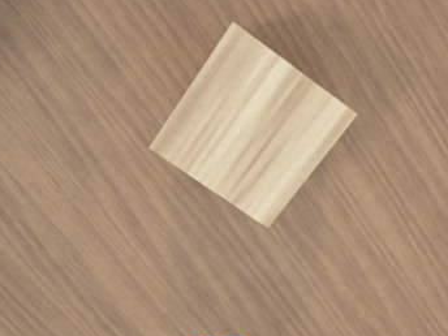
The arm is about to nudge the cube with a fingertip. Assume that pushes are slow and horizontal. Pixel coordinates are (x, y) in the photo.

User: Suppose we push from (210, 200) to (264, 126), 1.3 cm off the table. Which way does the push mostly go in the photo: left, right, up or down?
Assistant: up

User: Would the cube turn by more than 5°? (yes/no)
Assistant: yes
